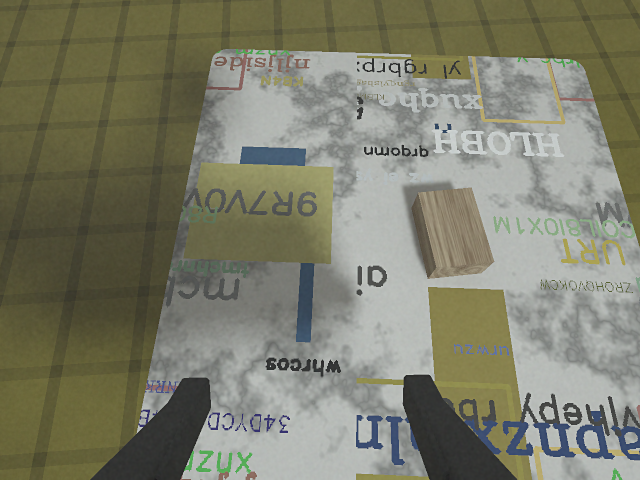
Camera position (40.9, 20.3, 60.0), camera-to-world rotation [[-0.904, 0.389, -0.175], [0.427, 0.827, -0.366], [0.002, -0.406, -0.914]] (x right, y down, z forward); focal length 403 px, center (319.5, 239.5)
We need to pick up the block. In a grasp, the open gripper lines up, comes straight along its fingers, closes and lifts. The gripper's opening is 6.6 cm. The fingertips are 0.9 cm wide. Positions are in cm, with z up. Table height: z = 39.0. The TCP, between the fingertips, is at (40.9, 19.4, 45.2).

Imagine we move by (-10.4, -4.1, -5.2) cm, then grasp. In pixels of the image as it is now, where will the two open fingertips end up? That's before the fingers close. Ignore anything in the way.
(391, 238) and (512, 237)

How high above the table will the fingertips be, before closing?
1.0 cm

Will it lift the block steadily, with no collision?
Yes.

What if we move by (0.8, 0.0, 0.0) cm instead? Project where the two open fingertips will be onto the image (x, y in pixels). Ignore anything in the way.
(188, 403) and (382, 401)
